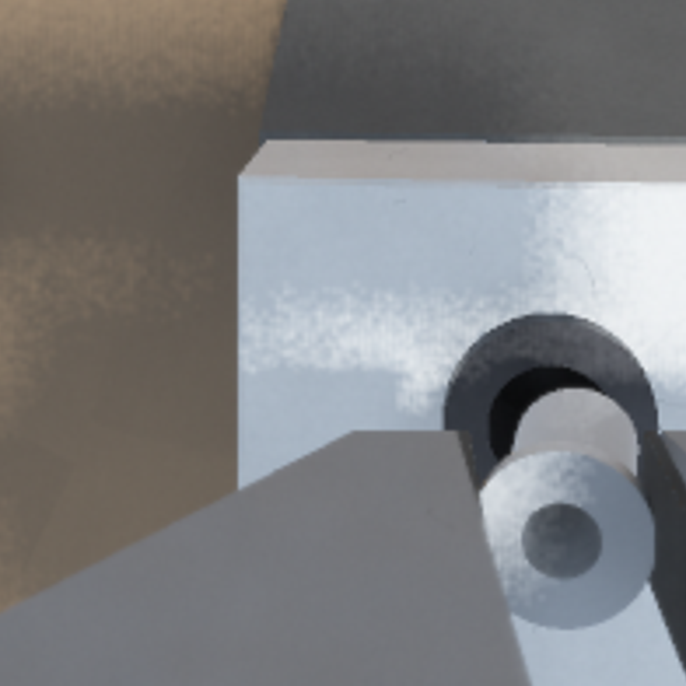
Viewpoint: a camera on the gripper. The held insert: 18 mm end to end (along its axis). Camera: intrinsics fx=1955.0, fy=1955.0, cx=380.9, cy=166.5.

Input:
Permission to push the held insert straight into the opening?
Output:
No. Tilt the held insert's tail end 7 deg to the right and 4 deg toward the top of the picture, pivoting on its leading end. Move the held insert 5.4 mm toward the bottom of the picture. Then guide it straight in.

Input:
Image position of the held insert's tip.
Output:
(576, 446)

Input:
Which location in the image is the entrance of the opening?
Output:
(550, 427)

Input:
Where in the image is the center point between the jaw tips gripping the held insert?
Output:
(555, 498)

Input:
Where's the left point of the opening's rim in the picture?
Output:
(487, 426)

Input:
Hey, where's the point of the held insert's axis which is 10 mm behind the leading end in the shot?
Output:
(568, 496)

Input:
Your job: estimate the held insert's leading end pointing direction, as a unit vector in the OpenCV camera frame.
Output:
[0.15, -0.19, 0.97]

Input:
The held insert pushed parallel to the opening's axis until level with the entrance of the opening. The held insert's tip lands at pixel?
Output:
(557, 365)

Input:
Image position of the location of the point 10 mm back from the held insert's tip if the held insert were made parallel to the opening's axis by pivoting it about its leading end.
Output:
(586, 487)
